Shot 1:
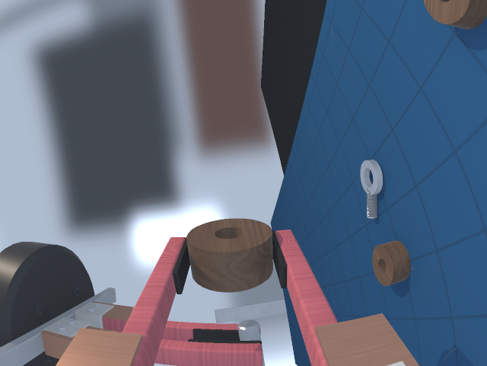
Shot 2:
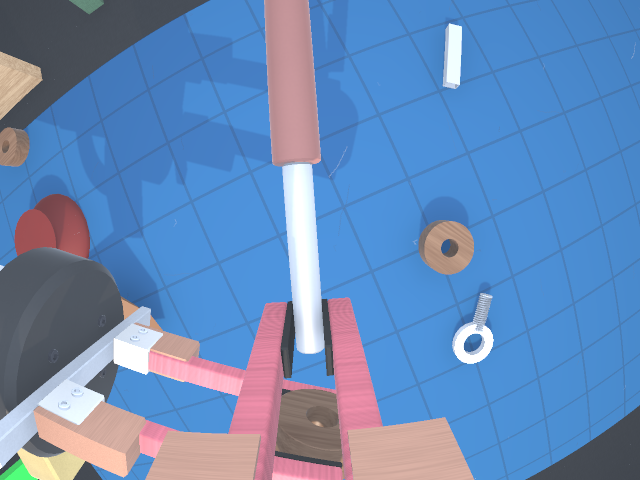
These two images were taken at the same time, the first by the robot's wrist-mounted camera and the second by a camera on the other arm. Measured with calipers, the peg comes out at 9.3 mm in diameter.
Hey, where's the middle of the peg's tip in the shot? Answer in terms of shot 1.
(247, 323)

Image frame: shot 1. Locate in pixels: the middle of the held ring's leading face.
(232, 269)

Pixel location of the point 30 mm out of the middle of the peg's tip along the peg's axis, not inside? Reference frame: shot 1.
(237, 258)

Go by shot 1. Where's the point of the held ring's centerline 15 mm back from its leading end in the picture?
(229, 238)

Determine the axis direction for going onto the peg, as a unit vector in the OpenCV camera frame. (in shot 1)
[0.15, 0.99, -0.08]

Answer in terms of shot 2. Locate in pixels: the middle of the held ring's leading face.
(322, 416)

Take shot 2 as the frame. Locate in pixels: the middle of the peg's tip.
(310, 349)

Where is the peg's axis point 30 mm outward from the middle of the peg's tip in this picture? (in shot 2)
(317, 423)

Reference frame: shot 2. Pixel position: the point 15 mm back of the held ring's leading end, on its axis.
(313, 446)

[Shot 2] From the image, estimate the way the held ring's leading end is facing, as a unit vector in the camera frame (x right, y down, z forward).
[0.22, -0.96, -0.18]

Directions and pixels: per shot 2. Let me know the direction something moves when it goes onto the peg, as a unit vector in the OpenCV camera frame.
[-0.07, -0.99, -0.10]

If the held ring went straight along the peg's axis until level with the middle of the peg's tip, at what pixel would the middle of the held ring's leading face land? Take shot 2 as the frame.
(318, 352)

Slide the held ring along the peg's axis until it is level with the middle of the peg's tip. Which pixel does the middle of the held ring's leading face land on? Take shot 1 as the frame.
(240, 322)

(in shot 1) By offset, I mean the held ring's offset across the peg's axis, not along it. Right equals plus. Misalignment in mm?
-3 mm

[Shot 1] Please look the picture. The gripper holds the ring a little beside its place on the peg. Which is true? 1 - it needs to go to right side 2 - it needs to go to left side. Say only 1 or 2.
1

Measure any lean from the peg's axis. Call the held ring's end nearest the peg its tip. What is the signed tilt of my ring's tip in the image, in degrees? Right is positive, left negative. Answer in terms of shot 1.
-4°

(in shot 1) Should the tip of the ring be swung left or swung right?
It should be swung right.

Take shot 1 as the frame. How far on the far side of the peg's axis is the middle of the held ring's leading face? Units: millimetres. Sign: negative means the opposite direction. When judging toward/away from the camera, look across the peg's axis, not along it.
+3

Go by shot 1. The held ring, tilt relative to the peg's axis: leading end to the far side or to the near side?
Far side

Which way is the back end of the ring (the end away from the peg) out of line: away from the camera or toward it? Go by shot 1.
Toward it

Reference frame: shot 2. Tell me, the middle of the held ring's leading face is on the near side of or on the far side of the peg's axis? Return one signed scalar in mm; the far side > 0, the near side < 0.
-3
